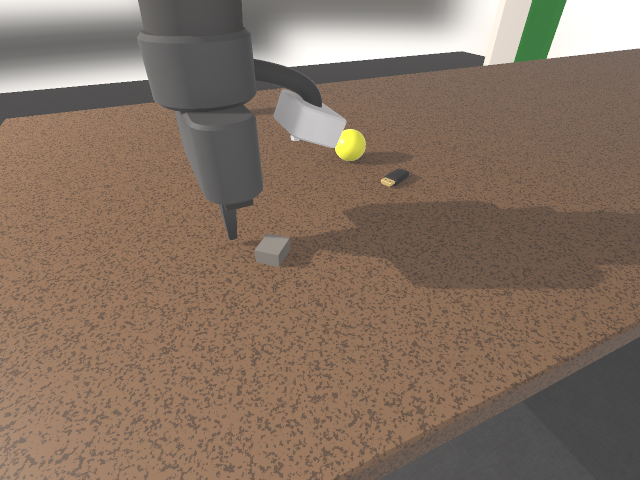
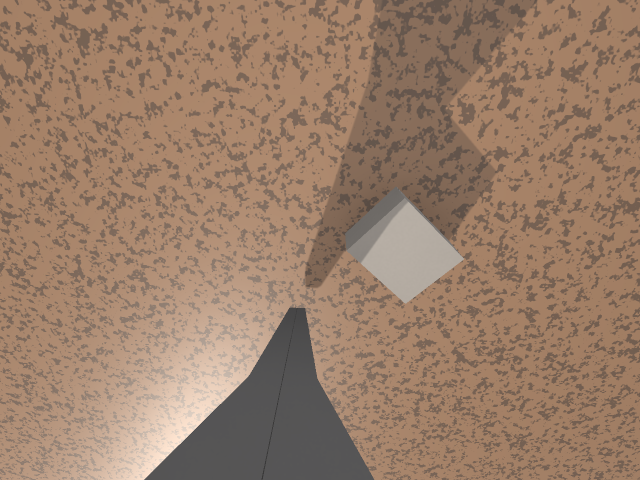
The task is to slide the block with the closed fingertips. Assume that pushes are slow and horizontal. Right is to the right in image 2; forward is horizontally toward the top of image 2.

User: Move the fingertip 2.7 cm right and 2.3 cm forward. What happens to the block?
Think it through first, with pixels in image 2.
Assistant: The push goes from [297, 314] to [384, 256].
In image 2, it goes mostly right.
The center of mass is at [400, 245].
The push's line passes through the center of mass.
Pushing right, through the center of mass, slides it with almost no turn.
Answer: It slides along with almost no turn.
